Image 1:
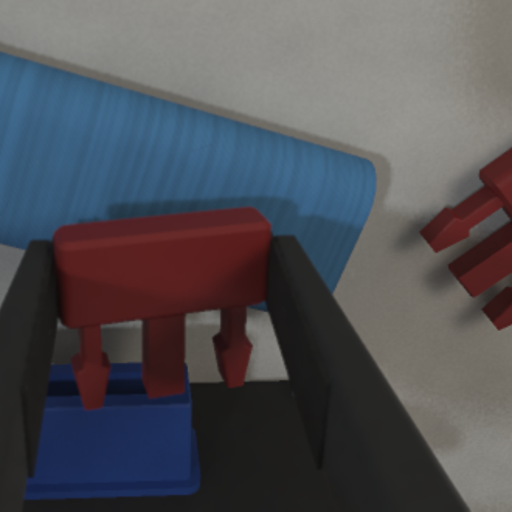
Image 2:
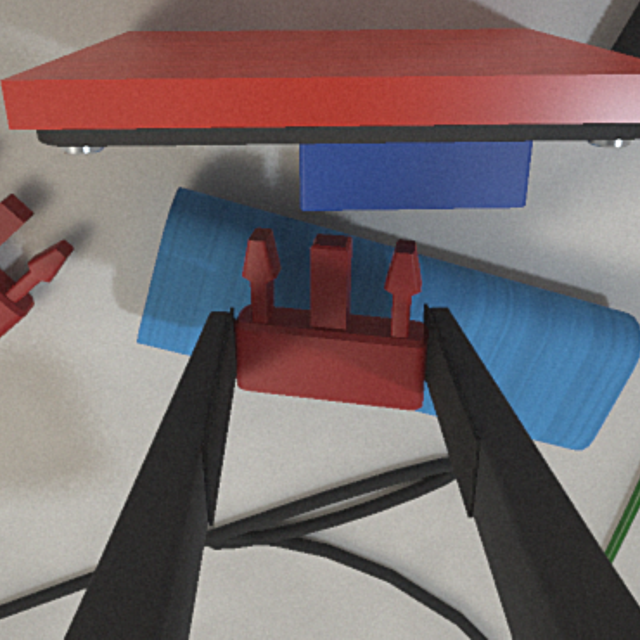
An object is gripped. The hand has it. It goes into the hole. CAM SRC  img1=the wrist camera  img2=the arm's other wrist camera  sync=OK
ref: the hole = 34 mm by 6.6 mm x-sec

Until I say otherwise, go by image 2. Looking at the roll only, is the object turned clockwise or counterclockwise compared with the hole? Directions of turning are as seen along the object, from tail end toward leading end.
counterclockwise
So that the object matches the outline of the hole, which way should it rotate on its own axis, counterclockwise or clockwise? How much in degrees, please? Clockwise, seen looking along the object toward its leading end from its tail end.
12° clockwise
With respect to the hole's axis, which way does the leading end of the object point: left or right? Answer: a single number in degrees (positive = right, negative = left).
1
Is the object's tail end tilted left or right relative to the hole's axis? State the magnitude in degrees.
1° left
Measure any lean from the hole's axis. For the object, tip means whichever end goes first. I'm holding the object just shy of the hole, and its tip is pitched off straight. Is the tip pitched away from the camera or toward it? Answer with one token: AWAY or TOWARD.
TOWARD
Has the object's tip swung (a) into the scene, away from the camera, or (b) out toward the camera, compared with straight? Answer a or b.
b
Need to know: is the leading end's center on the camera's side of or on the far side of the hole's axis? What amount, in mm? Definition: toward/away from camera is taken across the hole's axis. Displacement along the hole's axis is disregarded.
9.5 mm to the camera's side
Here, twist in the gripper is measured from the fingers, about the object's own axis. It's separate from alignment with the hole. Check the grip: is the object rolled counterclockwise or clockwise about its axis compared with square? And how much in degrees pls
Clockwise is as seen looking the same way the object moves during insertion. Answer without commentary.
12° counterclockwise
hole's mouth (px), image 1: x=85, y=384
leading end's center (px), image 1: x=162, y=387
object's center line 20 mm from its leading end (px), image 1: x=163, y=292
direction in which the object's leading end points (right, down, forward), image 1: [0.00, 0.95, 0.31]
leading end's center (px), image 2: x=331, y=240
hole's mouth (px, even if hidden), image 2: x=408, y=197
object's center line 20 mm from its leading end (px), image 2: x=330, y=333
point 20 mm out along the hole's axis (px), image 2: x=403, y=291
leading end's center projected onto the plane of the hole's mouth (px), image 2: x=331, y=213
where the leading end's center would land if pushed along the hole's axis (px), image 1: x=162, y=410
